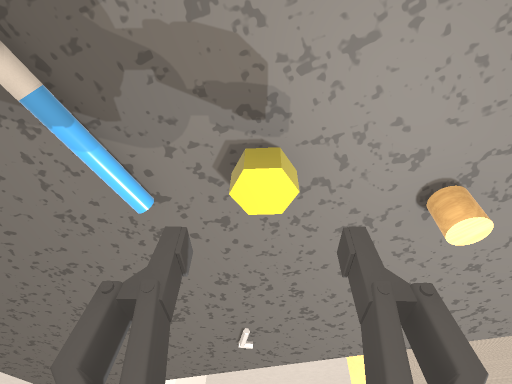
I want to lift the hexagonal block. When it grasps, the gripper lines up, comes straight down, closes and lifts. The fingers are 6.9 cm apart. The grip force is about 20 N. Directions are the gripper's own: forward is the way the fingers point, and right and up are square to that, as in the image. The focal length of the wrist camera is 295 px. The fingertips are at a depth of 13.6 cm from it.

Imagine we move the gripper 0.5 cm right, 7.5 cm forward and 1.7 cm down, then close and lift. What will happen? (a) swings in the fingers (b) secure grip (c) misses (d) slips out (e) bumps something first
b

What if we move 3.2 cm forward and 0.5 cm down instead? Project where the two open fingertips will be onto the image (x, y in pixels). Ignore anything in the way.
(202, 201) and (326, 200)

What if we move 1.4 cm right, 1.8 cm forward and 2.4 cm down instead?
(228, 241) and (351, 241)

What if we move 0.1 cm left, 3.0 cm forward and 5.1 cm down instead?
(209, 254) and (315, 254)

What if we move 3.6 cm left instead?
(115, 239) and (262, 239)
